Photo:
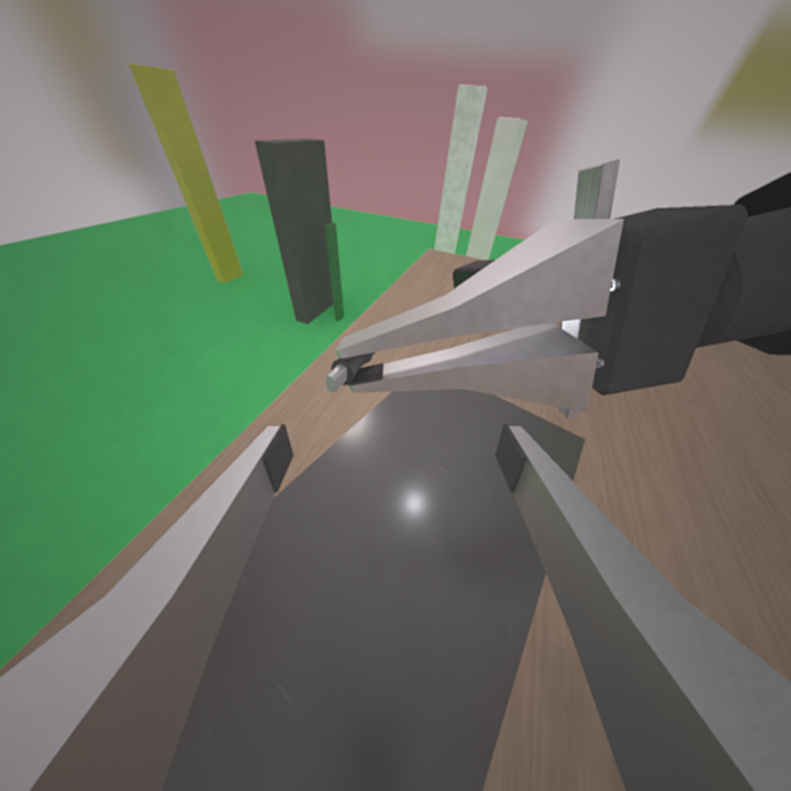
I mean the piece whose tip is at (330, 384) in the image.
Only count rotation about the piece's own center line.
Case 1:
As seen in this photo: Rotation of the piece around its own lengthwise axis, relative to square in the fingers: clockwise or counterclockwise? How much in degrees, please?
Clockwise, 20°
